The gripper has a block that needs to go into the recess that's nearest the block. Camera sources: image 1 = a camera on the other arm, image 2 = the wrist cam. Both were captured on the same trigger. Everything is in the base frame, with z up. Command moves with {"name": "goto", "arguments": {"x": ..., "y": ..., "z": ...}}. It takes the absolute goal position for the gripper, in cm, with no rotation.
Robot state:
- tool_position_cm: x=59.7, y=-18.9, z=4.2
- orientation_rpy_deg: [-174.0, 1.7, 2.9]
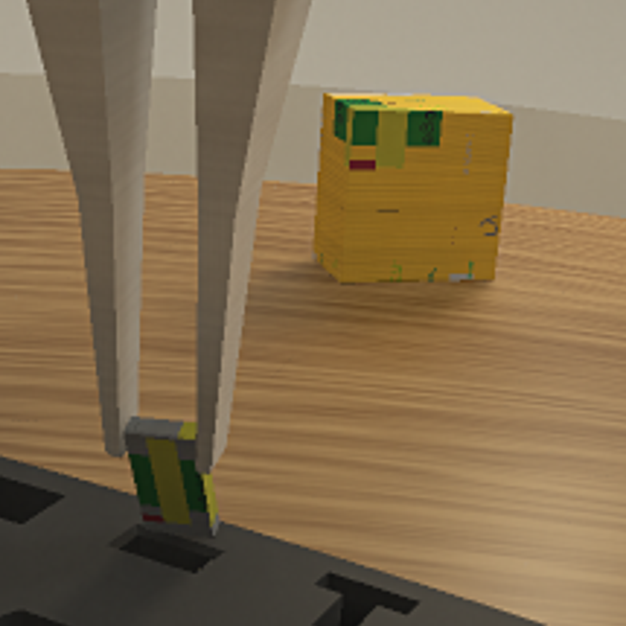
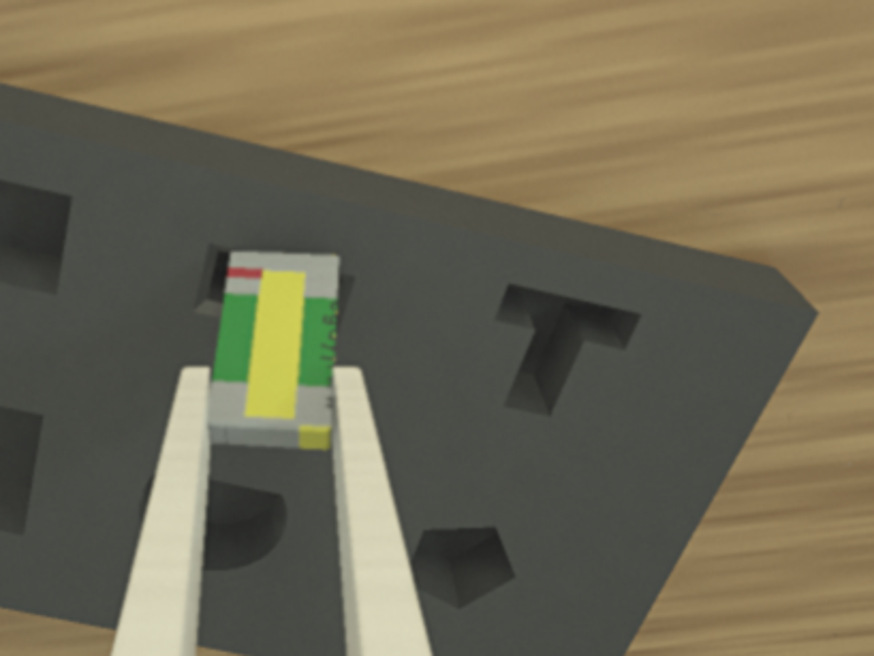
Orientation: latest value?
[-174.0, 1.7, 2.9]
